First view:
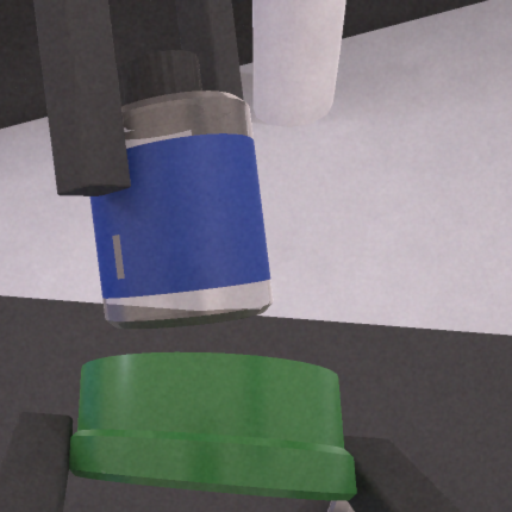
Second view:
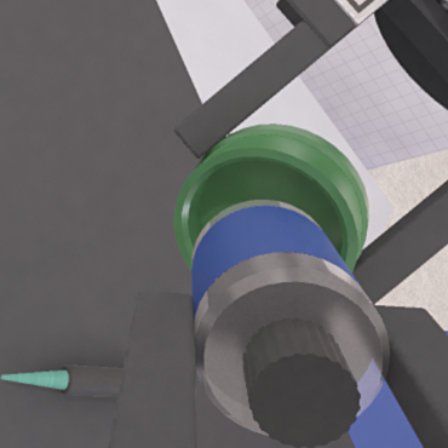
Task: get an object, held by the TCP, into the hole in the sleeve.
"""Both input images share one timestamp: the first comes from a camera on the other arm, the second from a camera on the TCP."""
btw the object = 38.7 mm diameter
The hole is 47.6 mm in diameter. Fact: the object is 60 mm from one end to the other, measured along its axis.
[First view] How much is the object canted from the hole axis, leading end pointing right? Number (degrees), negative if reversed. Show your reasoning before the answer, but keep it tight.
Leading end at (187, 318)
50 mm back along its center line: (161, 109)
If it were straight, that would be at (187, 136)
The difference has a component of 23.5 px left
At about 4.08 px/mm, that's 23.5 / 4.08 = 5.8 mm
Its rear end leans asin(5.8 / 50) = 7° that way, so its leading end points right
Answer: +7

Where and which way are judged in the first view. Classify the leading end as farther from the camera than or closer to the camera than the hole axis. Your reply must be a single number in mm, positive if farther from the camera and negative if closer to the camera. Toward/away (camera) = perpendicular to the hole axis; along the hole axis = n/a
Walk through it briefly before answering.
The first view: leading end at (187, 318), hole at (202, 376)
The second view: leading end at (260, 262), hole at (259, 235)
Let g be the gap along the axis, d the offset away from the first view's camera, and s the offset to the right in the first view
s ≈ -3.3 mm
In the first view it looks 13.5 mm out along the axis: 0.99 g - 0.16 d = 13.5
In the second view it looks 6.5 mm out along the axis: 0.48 g + 0.74 d - 0.47 s = 6.5
Solving: g = 13.3 mm, d = -2.0 mm
Answer: -2.0

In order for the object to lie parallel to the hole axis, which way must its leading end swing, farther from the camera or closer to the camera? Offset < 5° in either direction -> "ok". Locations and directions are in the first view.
closer

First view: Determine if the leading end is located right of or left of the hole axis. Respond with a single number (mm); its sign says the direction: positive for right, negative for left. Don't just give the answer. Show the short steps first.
Leading end at (187, 318), hole at (202, 376)
Gap along the axis ≈ 13.4 mm
Pushed straight in, it lands at (187, 374)
Its miss has a component of 14.9 px left
Scale that way ≈ 4.47 px/mm
Offset = 14.9 / 4.47 = 3.3 mm
Answer: -3.3

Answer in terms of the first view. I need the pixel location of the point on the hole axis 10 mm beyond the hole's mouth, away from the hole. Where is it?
(201, 334)

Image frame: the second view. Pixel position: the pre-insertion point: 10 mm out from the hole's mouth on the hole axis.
(250, 249)

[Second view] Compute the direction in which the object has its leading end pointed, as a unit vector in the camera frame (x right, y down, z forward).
[0.11, -0.23, 0.97]

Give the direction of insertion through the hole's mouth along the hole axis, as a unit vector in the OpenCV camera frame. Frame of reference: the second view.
[0.45, -0.30, 0.84]

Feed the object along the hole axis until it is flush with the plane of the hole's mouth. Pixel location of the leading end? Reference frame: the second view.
(270, 242)

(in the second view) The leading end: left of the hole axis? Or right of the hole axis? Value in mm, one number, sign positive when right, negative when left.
+3.9
